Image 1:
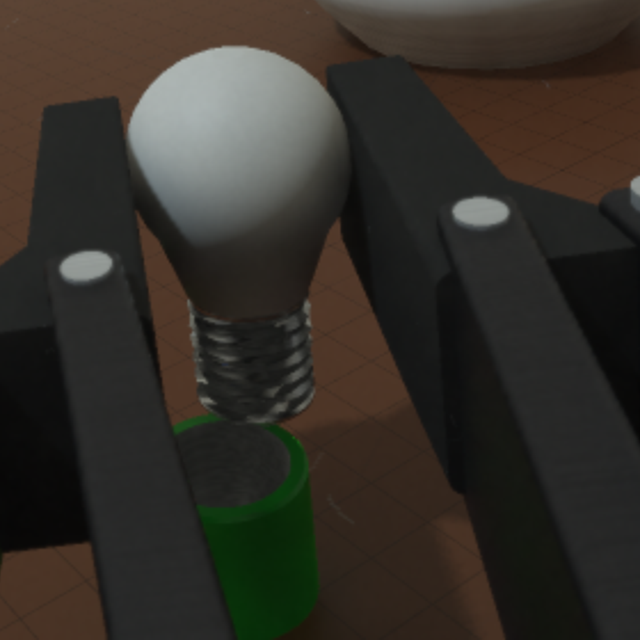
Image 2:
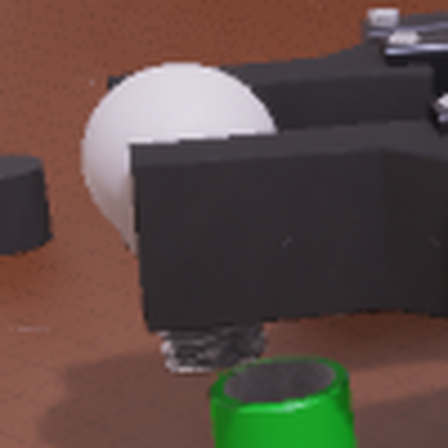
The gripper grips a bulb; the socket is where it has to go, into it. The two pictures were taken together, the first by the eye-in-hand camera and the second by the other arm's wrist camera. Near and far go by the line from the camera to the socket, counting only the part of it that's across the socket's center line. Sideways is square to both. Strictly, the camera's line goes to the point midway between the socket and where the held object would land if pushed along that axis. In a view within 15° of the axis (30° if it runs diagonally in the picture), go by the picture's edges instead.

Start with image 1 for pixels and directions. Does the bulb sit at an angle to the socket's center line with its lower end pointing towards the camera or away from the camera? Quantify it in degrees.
3 deg towards
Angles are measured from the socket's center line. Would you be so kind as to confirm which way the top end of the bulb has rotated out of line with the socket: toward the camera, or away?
Away
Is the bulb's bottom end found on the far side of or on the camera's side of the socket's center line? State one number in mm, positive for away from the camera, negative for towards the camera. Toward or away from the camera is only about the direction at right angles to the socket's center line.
+8
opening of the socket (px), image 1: x=223, y=462
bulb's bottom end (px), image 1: x=255, y=394
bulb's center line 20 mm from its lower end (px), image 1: x=243, y=238
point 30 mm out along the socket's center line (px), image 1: x=195, y=223
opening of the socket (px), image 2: x=279, y=381
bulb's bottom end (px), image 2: x=216, y=357
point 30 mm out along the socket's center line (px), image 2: x=257, y=178
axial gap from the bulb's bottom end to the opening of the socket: 3 mm
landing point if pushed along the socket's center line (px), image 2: x=219, y=377
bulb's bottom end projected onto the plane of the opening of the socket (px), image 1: x=258, y=416
